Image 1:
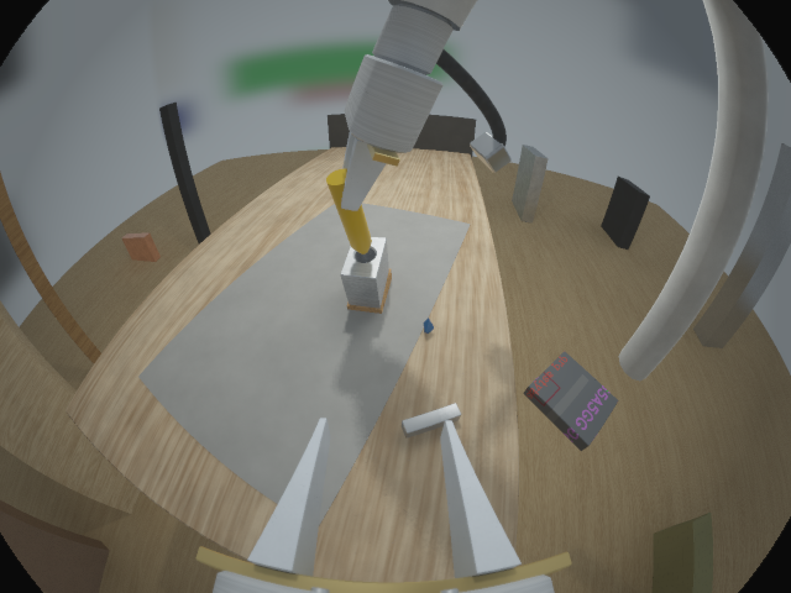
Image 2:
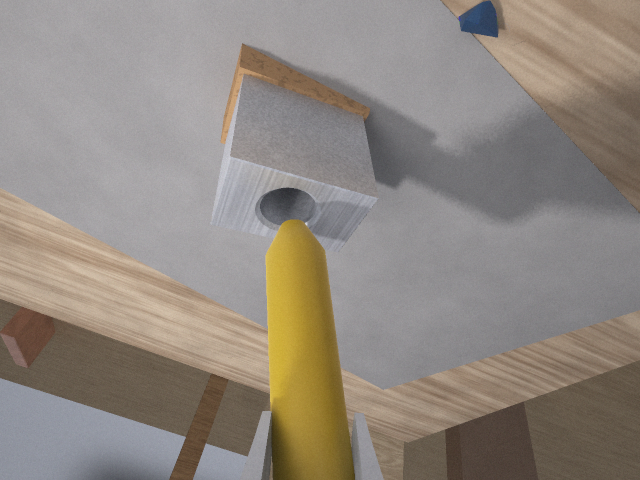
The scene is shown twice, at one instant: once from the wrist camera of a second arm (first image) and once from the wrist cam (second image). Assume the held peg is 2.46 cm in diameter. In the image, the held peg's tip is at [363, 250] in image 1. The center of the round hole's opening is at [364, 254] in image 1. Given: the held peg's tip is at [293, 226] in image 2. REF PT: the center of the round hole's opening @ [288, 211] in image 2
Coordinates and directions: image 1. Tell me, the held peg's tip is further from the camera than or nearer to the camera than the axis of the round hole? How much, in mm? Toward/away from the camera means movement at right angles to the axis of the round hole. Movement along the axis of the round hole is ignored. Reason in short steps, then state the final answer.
Image 1: tip at [363, 250], round hole at [364, 254]
Image 2: tip at [293, 226], round hole at [288, 211]
Let g be the gap along the axis, d the offset away from image 1's camera, and s the offset to the right in image 1
s ≈ -0.5 mm
In image 1 it looks 4.2 mm out along the axis: 0.69 g + 0.72 d = 4.2
In image 2 it looks 2.2 mm across the axis (right is positive): -1.0 d - 0.03 s = 2.2
Solving: g = 8.4 mm, d = -2.2 mm
So: nearer, 2.2 mm

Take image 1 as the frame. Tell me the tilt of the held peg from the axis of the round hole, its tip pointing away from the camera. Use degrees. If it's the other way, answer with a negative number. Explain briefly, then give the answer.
If it were straight, the held peg would be seen about 44° from end-on
It's seen about 41° from end-on
Its tail end leans 44 - 41 = 3° nearer to the camera, so its tip points further from the camera
So: 3

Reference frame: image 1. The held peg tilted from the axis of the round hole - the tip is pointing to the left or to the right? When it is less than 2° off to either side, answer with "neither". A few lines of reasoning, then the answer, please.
Tip at [363, 250]
50 mm back along its center line: [353, 220]
If it were straight, that would be at [358, 217]
The difference has a component of 4.9 px to the left
At about 0.97 px/mm, that's 4.9 / 0.97 = 5.1 mm
Its tail end leans asin(5.1 / 50) = 6° that way, so its tip points to the right
So: right
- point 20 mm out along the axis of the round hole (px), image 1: [362, 242]
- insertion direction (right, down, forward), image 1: [0.04, 0.56, 0.83]
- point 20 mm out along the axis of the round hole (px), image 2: [287, 247]
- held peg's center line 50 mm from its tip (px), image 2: [302, 340]
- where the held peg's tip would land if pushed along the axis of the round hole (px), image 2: [293, 212]
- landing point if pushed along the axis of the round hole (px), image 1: [364, 255]

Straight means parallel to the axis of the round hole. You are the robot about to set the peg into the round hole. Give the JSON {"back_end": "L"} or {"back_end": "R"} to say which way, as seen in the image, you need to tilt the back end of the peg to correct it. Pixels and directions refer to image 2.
{"back_end": "L"}

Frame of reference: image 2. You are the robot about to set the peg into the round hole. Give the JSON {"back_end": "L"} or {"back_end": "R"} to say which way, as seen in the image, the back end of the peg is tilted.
{"back_end": "R"}

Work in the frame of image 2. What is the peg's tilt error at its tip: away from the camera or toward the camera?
The tip is off by 6° toward the camera.

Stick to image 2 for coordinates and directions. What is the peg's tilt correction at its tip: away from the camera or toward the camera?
The tip needs 6° away from the camera.
